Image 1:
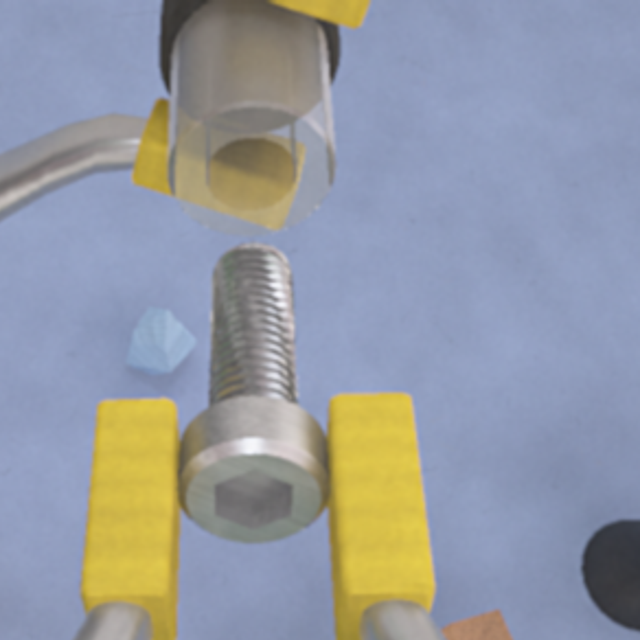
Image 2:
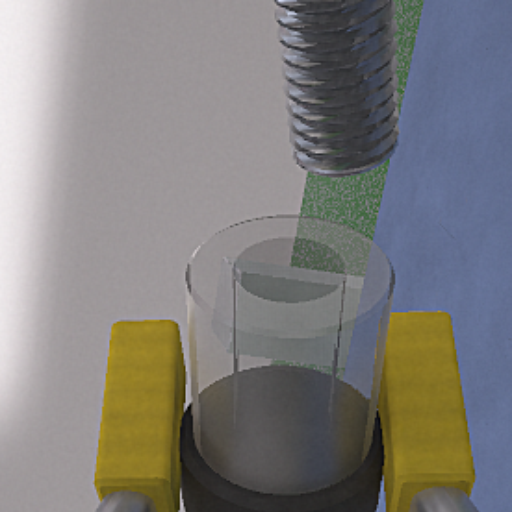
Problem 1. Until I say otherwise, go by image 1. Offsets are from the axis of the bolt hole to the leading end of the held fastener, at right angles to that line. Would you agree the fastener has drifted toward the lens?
No

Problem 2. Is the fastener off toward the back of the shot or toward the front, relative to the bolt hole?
Toward the back

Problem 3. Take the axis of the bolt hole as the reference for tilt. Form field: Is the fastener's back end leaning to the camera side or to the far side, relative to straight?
The back end leans 9° to the camera side.

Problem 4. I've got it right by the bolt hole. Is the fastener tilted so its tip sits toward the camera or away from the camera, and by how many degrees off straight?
Tip away from the camera, 9°

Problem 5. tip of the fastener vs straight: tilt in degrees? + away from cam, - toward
+9°
